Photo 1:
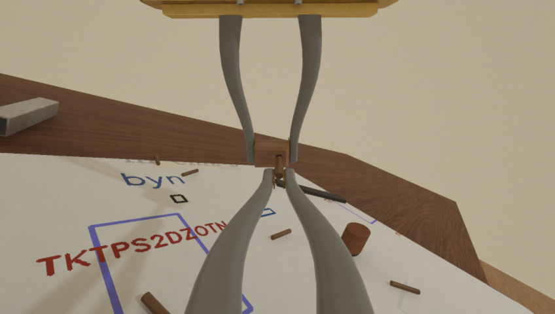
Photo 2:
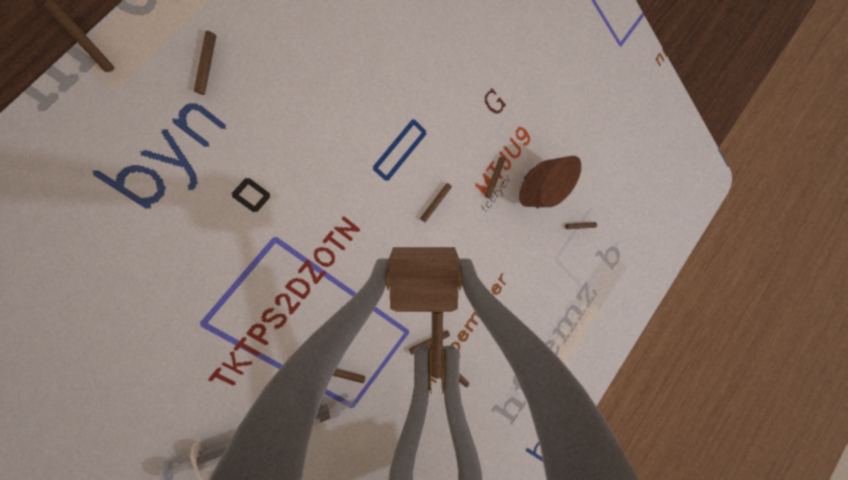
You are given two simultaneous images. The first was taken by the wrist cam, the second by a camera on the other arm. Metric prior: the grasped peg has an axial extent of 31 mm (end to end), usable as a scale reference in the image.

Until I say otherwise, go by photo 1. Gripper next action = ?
It's lined up and straight, so guide it straight in.
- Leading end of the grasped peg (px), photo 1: (279, 158)
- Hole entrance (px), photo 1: (279, 157)
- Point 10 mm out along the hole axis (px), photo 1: (279, 162)
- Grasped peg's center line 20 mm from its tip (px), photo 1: (279, 168)
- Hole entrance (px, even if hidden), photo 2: (437, 305)
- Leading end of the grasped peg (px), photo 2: (437, 310)
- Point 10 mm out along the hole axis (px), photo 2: (437, 327)
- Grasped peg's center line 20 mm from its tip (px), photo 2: (437, 353)
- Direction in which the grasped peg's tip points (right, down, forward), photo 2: [0.00, -0.97, -0.23]
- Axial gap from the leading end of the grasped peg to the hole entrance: 2.1 mm
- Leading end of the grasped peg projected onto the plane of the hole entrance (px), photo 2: (437, 305)
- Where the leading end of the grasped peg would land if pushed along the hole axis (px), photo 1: (279, 157)
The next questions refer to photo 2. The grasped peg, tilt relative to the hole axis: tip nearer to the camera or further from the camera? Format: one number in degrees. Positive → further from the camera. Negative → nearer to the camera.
0
